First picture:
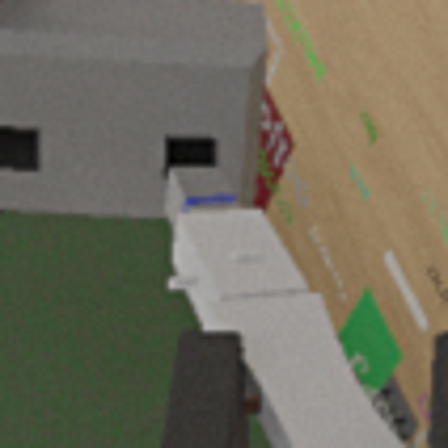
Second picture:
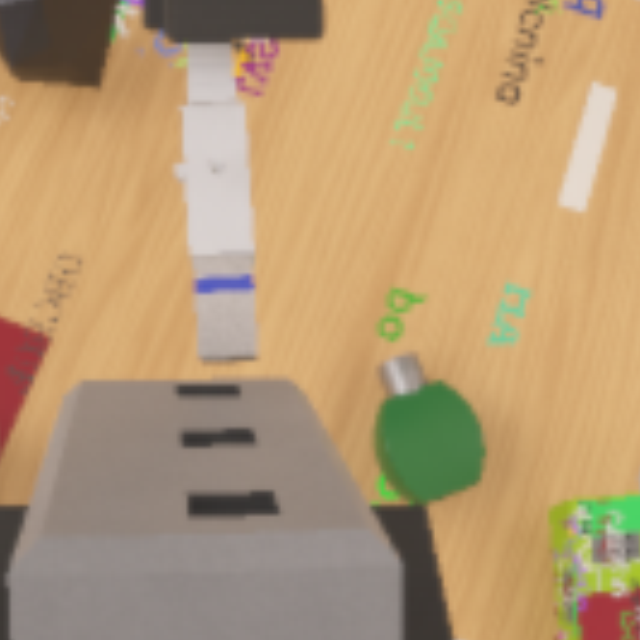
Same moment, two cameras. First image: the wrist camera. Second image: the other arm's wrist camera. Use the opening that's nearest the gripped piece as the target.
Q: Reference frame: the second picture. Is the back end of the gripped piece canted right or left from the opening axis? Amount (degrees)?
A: Left, 2°

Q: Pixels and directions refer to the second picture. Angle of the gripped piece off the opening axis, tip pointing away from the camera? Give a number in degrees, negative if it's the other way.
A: -15

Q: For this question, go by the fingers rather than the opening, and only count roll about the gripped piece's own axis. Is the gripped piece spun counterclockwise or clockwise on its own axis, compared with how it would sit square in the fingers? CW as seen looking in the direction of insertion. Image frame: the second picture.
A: Clockwise
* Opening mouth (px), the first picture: (190, 158)
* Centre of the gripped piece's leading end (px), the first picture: (190, 187)
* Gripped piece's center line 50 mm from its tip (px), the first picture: (317, 417)
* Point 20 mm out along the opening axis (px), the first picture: (192, 240)
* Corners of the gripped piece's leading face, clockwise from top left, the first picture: (169, 167), (217, 165), (211, 206), (164, 208)
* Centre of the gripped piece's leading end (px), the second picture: (229, 359)
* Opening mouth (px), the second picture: (208, 390)
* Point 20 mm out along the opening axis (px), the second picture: (205, 227)
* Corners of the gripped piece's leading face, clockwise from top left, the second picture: (198, 358), (258, 355), (258, 360), (201, 364)
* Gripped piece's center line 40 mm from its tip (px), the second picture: (210, 47)
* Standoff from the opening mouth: 3.7 mm
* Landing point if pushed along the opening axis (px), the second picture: (229, 389)
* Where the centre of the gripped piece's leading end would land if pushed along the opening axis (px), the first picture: (190, 173)

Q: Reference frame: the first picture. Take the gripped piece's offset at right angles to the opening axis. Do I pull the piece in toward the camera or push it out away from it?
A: Pull it in toward the camera, 2.6 mm.

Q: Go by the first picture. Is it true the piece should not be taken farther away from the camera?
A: Yes
